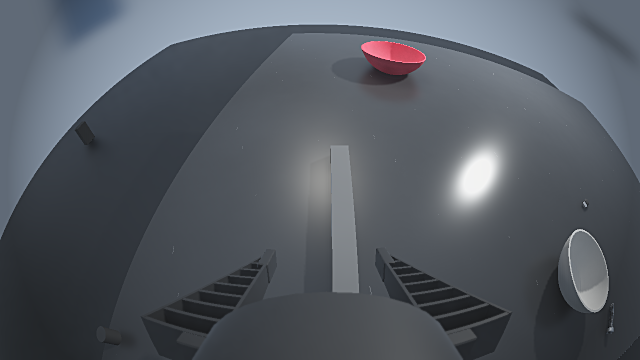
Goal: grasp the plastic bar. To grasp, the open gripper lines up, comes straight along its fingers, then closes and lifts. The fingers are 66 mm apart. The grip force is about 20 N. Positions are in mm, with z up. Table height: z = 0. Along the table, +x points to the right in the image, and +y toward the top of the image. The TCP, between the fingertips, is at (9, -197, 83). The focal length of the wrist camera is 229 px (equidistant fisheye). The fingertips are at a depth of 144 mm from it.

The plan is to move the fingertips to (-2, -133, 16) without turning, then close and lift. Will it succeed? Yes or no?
No

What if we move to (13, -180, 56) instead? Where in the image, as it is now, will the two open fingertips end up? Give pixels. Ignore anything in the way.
(289, 249) and (372, 248)

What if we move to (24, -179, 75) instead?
(301, 239) and (390, 236)

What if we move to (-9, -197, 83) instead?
(251, 257) and (348, 258)

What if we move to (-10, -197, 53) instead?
(260, 269) and (344, 270)

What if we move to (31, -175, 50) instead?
(313, 247) and (391, 245)

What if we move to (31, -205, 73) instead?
(310, 274) and (404, 270)

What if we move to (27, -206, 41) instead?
(307, 286) and (388, 283)

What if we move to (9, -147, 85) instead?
(282, 195) and (367, 194)
